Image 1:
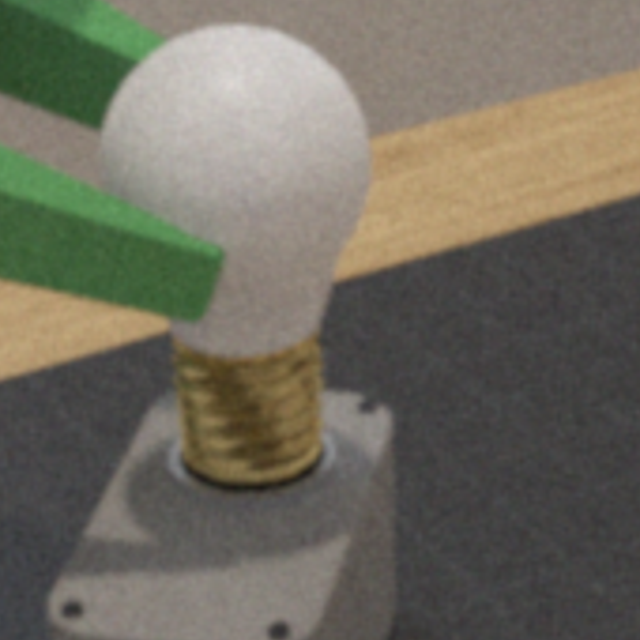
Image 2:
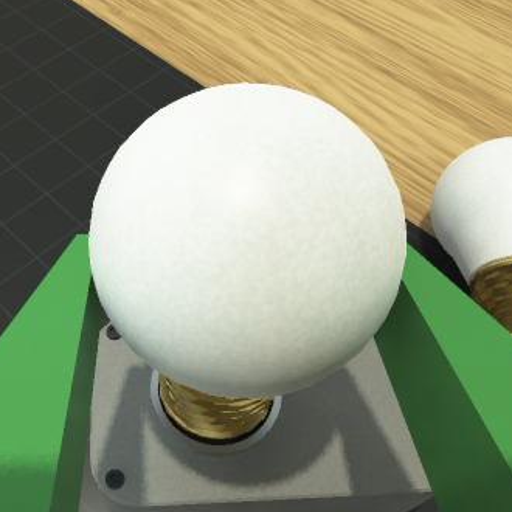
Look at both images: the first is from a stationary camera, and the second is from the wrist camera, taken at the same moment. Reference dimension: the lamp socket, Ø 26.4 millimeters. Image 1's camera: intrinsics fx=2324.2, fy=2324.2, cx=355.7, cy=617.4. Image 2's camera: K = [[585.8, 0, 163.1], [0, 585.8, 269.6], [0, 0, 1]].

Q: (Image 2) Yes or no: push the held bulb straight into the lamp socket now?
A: Yes. It's lined up and straight, so slide it straight in.
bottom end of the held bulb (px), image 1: [252, 447]
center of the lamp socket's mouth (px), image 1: [252, 453]
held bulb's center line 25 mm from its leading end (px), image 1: [245, 323]
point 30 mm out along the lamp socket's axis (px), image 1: [243, 304]
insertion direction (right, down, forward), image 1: [0.03, 0.81, 0.59]
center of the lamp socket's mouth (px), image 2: [216, 387]
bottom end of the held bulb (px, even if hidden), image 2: [215, 384]
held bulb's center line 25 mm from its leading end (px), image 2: [225, 334]
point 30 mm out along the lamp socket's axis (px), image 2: [228, 325]
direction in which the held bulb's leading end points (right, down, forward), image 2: [0.00, 0.55, 0.84]
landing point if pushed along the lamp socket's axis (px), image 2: [215, 387]
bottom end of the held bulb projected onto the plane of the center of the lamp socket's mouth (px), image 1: [252, 453]
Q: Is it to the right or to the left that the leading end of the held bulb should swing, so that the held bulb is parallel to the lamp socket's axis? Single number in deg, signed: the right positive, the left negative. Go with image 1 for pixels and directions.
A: 0
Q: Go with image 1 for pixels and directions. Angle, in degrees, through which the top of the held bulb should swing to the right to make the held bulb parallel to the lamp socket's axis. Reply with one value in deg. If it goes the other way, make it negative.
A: 0
